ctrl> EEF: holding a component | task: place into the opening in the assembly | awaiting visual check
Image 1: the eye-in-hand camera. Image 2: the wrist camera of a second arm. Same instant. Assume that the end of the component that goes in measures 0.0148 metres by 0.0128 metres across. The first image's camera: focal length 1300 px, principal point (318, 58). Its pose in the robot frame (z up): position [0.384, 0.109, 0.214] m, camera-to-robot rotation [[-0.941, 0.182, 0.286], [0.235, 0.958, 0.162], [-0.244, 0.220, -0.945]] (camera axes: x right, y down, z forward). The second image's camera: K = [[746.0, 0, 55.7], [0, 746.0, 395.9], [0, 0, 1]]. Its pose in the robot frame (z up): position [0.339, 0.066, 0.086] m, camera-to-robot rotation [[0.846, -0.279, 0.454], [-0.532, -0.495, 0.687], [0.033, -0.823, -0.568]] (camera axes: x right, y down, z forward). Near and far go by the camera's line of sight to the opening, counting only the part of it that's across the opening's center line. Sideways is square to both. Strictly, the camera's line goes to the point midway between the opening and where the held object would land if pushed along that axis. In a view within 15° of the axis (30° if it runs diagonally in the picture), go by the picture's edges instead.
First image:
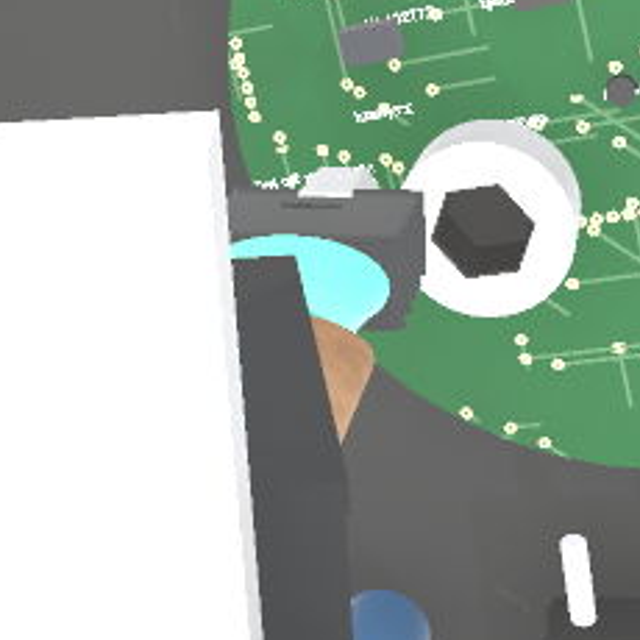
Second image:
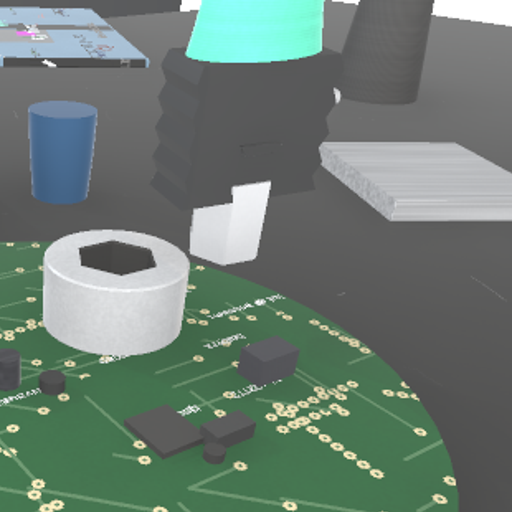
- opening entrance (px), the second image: (116, 257)
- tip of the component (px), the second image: (221, 248)
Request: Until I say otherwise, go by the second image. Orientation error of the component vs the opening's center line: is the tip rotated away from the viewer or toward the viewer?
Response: away
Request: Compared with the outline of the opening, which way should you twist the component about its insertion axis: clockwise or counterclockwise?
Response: Twist it counterclockwise.
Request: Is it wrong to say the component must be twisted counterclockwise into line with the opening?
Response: No
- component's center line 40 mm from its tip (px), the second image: (258, 29)
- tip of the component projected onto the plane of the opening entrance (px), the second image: (221, 251)
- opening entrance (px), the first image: (482, 231)
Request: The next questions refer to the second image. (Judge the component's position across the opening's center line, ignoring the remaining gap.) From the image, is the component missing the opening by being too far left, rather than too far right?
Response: No
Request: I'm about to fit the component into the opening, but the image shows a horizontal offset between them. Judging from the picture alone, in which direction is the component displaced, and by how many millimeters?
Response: Right, 20.0 mm.
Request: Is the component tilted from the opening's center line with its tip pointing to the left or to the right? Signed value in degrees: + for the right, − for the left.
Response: 0
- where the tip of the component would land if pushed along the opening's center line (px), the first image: (346, 204)
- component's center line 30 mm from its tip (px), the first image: (303, 267)
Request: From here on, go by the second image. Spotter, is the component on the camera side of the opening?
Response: No
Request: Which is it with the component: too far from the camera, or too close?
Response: Too far from the camera, 7.9 mm.
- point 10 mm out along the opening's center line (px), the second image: (121, 207)
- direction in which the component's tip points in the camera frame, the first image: [0.21, -0.17, 0.96]
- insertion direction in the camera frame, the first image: [0.24, -0.22, 0.94]
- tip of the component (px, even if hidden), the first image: (345, 206)
